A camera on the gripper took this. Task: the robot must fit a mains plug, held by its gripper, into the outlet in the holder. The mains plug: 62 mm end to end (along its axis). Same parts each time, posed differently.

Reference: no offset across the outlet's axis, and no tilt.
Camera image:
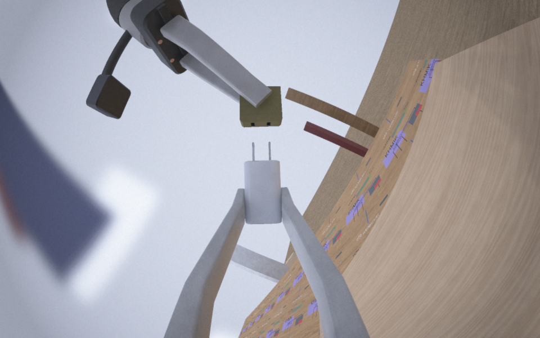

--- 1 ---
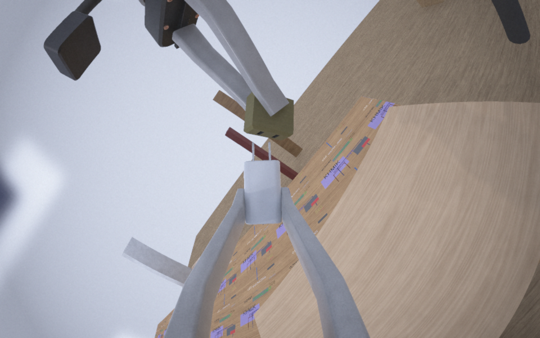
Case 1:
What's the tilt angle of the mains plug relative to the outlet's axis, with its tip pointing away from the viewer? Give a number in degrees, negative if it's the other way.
-2

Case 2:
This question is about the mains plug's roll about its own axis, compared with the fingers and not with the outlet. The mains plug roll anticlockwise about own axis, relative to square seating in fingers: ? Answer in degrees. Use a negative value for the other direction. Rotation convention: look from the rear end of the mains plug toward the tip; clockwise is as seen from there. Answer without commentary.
0

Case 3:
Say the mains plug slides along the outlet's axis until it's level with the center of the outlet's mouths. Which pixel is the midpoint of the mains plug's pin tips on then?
(261, 139)

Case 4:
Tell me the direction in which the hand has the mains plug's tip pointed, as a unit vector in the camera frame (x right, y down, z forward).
[-0.03, -0.99, 0.11]

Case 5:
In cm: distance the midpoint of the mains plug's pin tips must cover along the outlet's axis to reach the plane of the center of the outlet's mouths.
0.32 cm

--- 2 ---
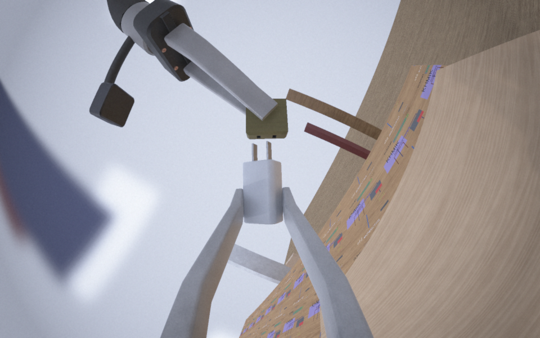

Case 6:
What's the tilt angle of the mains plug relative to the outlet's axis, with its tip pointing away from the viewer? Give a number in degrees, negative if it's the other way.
0

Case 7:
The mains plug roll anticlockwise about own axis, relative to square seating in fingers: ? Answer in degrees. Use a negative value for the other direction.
27

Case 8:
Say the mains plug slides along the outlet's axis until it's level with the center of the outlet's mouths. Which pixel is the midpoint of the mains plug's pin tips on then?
(261, 135)

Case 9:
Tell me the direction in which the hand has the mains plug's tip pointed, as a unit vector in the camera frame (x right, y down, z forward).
[-0.03, -0.99, 0.12]

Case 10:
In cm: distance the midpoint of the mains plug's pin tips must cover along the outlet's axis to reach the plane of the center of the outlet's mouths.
0.61 cm

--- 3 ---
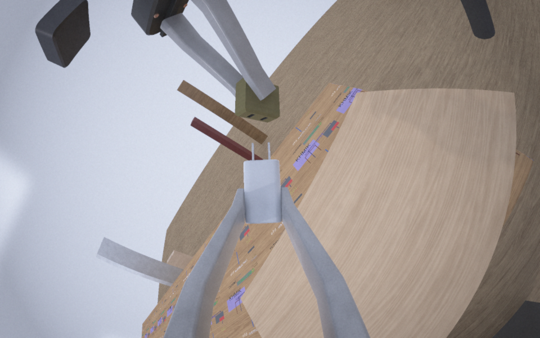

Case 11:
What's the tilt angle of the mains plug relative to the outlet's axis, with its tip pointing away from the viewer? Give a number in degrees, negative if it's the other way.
4

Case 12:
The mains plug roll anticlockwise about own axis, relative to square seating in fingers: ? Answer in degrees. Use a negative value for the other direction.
0

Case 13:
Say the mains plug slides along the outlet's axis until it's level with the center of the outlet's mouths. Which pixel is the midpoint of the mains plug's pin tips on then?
(260, 118)

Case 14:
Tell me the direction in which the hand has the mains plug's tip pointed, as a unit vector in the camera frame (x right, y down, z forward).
[-0.04, -0.99, 0.16]

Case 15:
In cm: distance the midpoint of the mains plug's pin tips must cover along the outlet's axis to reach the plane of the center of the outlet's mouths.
2.12 cm

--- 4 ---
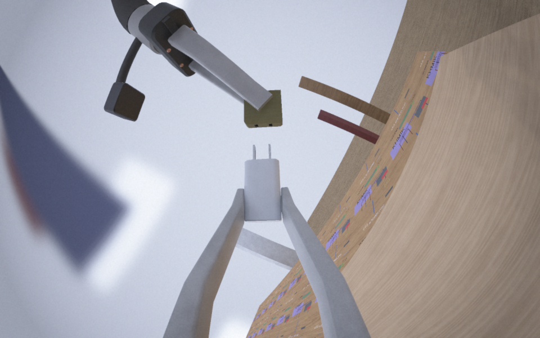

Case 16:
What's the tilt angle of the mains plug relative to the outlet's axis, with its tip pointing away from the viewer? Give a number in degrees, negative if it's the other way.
14

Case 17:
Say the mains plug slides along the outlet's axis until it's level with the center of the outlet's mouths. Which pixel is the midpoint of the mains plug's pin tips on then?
(261, 122)

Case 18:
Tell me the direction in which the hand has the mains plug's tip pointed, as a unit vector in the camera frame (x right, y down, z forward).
[-0.02, -0.95, 0.30]

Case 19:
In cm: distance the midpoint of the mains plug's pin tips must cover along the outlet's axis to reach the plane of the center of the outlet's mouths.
2.02 cm

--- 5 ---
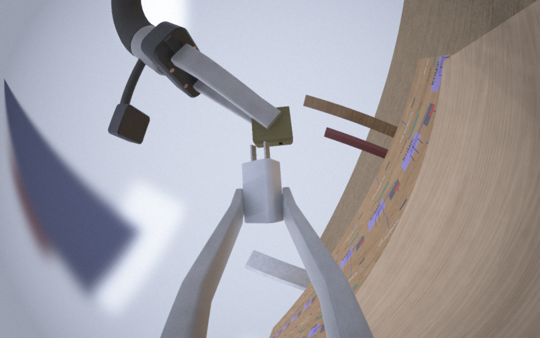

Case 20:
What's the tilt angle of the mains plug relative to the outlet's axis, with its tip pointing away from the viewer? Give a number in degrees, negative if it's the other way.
1

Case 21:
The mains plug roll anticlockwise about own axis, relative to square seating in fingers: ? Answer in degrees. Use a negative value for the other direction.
31

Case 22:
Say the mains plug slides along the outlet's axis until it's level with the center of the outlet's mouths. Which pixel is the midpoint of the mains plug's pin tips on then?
(259, 141)

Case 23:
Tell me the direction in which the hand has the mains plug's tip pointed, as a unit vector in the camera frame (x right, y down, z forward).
[-0.06, -0.98, 0.17]

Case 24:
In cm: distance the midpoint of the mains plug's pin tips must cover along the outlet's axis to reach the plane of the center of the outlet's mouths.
0.18 cm

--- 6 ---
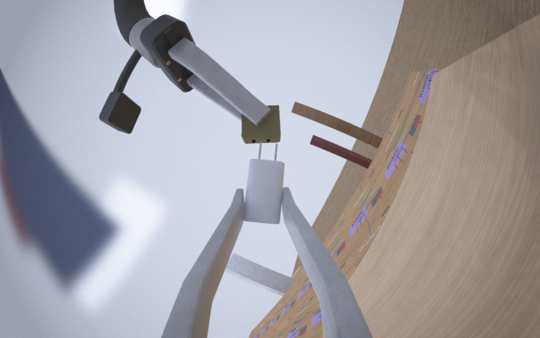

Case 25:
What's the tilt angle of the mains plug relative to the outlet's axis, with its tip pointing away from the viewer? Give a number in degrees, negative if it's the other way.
0

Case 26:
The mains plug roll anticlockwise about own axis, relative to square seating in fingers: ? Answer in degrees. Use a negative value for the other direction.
0

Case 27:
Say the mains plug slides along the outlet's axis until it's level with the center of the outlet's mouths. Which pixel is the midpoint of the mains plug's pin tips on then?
(268, 135)

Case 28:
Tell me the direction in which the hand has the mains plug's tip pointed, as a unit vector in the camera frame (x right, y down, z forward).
[0.09, -0.98, 0.18]

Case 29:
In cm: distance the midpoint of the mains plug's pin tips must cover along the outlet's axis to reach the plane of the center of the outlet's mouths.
0.74 cm

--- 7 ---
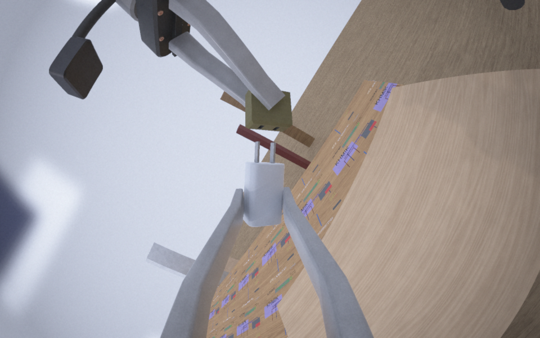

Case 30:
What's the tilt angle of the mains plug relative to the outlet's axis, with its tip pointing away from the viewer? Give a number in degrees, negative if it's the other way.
-11

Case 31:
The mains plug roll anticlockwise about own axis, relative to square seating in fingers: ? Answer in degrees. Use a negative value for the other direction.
-22

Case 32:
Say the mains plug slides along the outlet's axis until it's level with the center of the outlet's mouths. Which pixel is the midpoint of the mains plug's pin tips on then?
(265, 126)

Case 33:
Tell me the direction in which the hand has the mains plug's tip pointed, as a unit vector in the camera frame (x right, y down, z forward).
[0.04, -1.00, -0.08]

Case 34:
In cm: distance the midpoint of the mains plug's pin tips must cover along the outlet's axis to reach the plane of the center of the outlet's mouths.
1.21 cm
